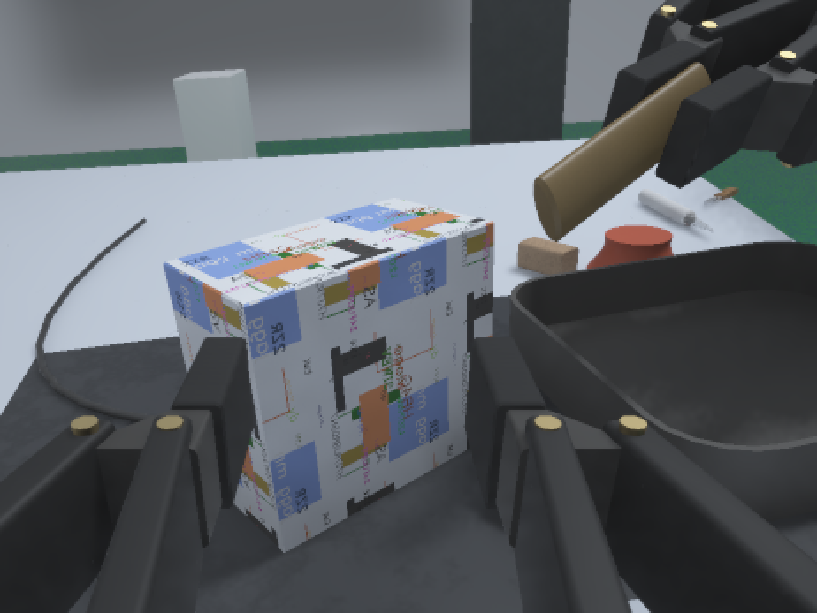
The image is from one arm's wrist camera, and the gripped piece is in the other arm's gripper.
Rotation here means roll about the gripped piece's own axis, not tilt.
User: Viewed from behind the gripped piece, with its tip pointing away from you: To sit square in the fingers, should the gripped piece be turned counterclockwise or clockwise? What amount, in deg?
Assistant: 28° counterclockwise
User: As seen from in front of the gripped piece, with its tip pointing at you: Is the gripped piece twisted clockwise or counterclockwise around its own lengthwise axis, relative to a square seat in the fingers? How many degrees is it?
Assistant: 28° counterclockwise
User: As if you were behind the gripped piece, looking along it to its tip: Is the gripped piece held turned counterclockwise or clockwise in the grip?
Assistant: Clockwise
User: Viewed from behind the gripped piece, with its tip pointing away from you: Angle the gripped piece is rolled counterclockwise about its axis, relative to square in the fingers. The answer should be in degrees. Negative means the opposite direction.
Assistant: -28
